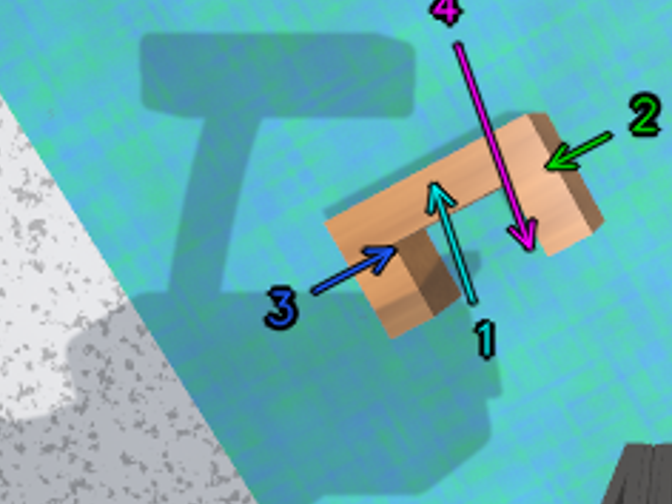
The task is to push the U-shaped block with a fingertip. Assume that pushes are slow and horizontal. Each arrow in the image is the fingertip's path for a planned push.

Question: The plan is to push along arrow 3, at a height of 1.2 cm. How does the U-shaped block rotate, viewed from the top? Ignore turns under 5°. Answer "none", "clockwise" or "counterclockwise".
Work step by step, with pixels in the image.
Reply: The push goes from (314, 291) to (391, 250).
In the image, it goes mostly right.
The center of mass is at (465, 209).
The push's line passes through the center of mass.
Pushing right, through the center of mass, slides it with almost no turn.
Answer: none
